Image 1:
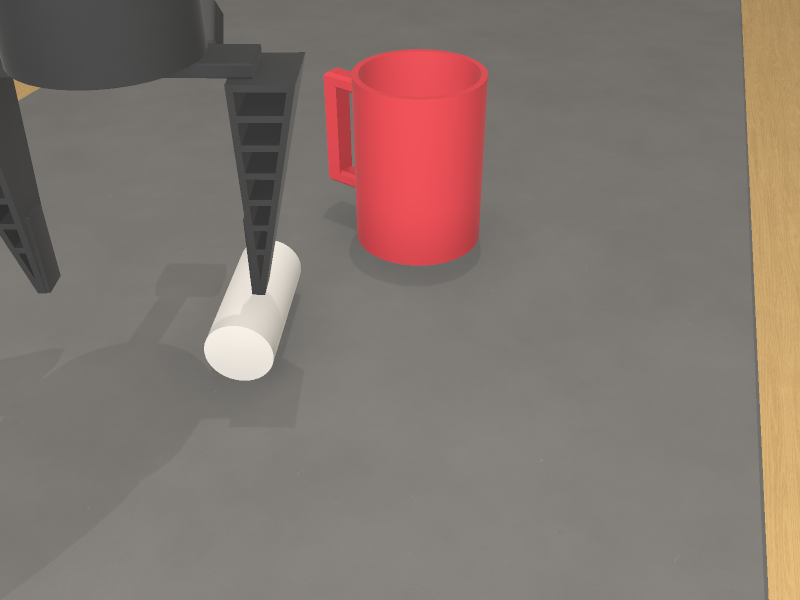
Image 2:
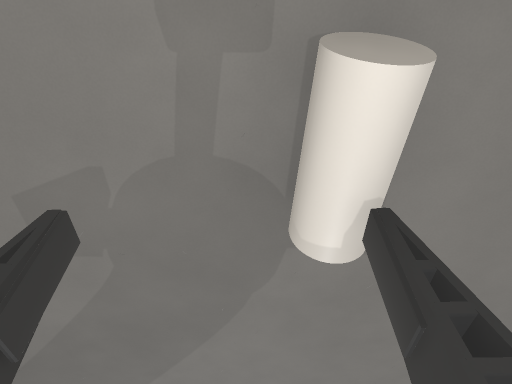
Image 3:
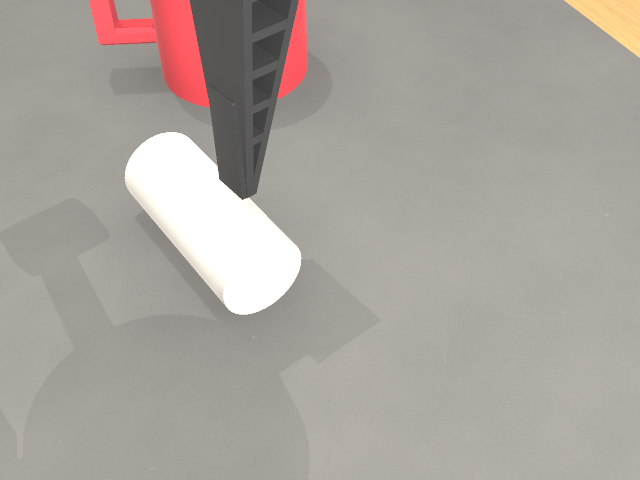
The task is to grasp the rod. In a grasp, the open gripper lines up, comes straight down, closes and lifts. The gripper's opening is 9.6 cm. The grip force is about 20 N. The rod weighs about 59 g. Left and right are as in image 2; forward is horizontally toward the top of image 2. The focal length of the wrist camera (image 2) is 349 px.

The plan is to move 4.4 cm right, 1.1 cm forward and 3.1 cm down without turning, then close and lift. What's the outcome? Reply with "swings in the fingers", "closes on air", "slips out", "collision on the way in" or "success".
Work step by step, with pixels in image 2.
Open fingertips: (214, 148) and (465, 147)
Their height above the table: 0.7 cm
Way in: clear.
The fingers overlap it by 2.6 cm from their tips.
Width at the pads: 3.3 cm
Once gripped, the pads press on it head-on.
Weight: about 59 g
Center of mass: (347, 157), 0.1 cm horizontally from the middle of where it's gripped
The pads can hold that.
Answer: success

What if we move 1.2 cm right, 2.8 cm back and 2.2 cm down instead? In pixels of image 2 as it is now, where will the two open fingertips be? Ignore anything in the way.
(144, 237) and (368, 236)
